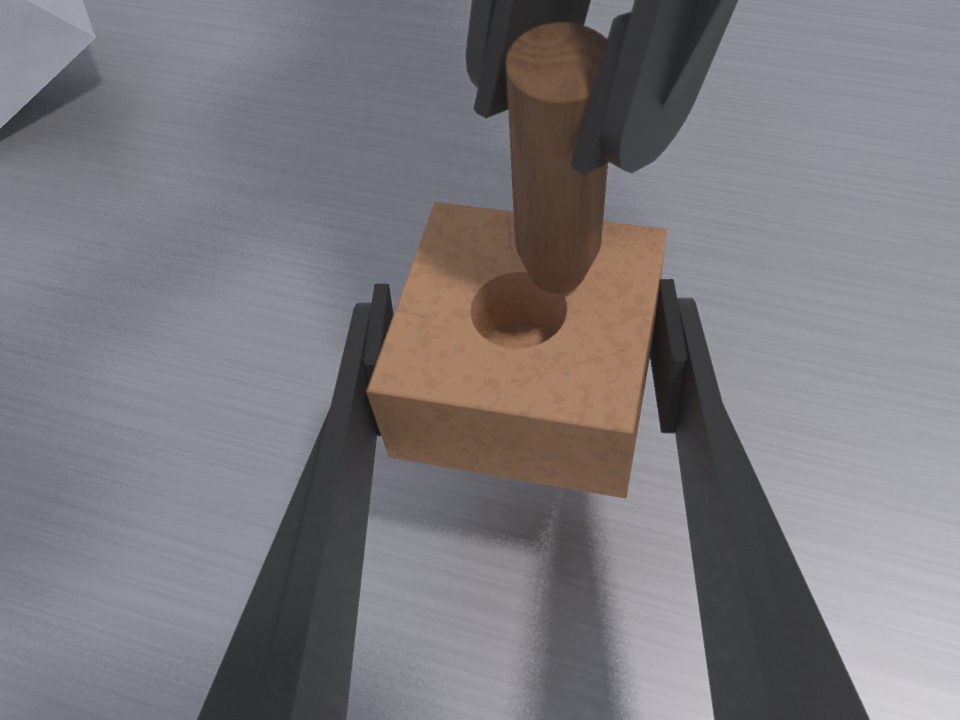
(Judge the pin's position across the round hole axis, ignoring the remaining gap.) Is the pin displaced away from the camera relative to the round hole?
Yes
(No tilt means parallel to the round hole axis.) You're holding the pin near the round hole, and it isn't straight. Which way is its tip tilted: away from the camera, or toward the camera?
away
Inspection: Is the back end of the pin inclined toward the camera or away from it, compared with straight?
The back end is inclined 6.0° toward the camera.
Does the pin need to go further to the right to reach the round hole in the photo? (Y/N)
N
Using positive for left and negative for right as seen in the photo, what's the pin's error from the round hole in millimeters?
-6 mm
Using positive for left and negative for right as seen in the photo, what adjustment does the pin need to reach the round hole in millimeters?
+6 mm
